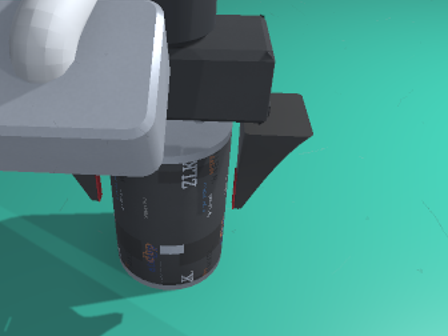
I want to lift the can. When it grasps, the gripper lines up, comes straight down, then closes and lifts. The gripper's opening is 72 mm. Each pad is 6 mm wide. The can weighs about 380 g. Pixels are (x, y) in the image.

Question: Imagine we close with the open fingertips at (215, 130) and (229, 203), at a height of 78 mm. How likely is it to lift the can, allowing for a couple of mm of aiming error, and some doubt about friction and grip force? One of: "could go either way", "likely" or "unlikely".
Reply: unlikely
